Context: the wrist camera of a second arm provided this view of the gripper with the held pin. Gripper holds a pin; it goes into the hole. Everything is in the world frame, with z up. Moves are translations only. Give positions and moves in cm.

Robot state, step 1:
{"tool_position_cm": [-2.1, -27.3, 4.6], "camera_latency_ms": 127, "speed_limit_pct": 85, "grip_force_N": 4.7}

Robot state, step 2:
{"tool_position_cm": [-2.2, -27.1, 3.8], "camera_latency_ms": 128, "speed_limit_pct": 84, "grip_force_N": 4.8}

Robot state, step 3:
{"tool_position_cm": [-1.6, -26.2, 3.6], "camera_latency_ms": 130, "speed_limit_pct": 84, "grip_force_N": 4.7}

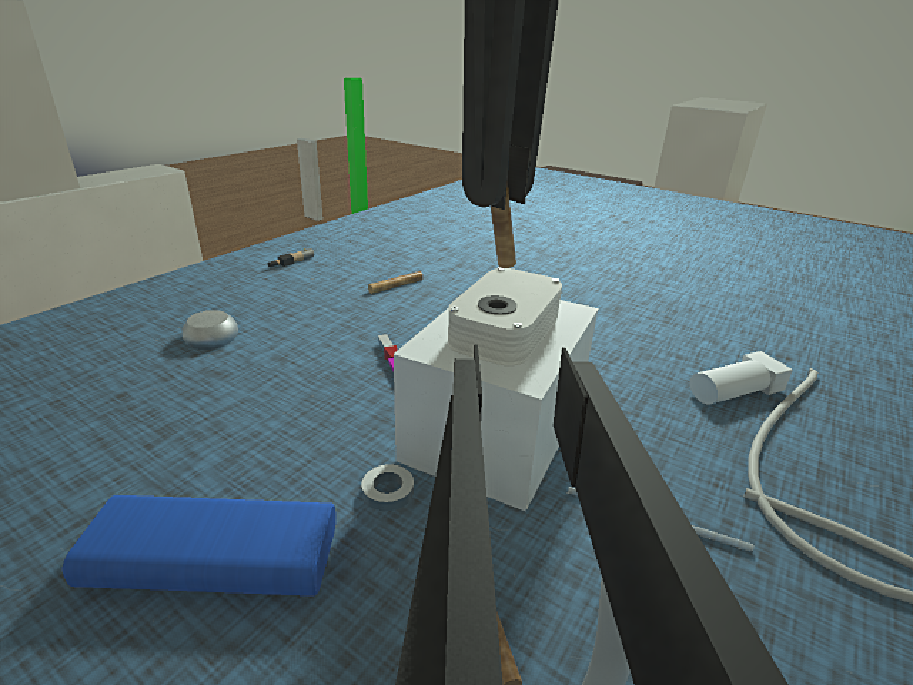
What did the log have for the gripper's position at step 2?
[-2.2, -27.1, 3.8]
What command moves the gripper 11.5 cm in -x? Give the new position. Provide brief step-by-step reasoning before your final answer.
Now at [-1.6, -26.2, 3.6]
Move by [-11.5, 0.0, 0.0]
x: -1.6 - 11.5 = -13.1
y: -26.2 + 0.0 = -26.2
z: 3.6 + 0.0 = 3.6
Answer: [-13.1, -26.2, 3.6]
